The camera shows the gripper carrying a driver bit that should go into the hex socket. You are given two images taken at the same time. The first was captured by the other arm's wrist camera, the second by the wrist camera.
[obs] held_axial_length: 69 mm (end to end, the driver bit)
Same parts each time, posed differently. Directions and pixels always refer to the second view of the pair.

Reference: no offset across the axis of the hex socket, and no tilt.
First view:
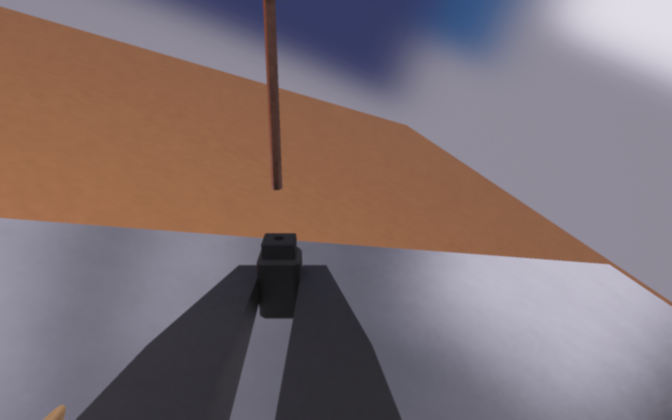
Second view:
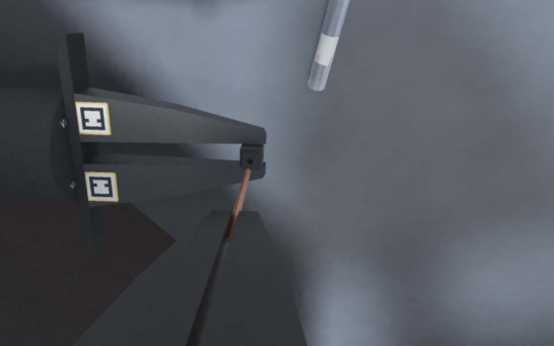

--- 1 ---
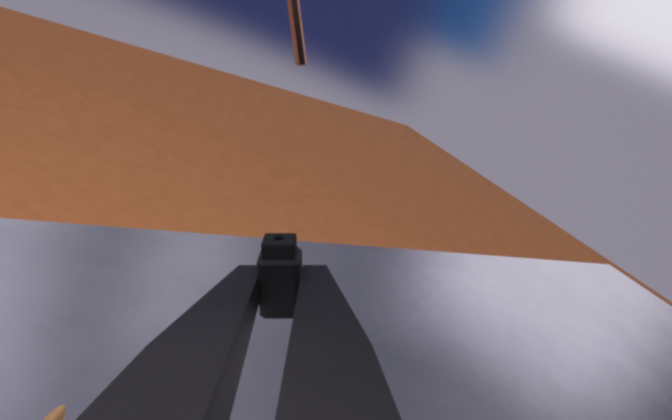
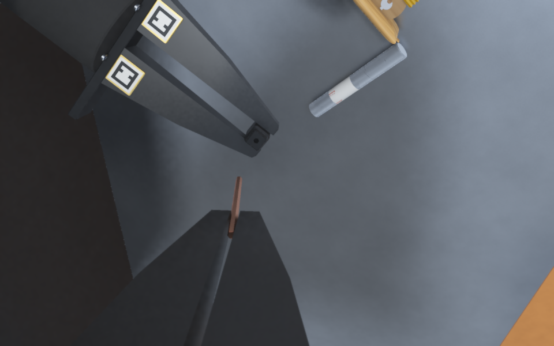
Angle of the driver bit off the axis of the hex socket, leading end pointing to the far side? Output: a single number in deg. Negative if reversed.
5.7
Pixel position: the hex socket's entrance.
(256, 140)
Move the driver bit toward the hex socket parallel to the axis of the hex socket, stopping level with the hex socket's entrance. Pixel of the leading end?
(247, 150)
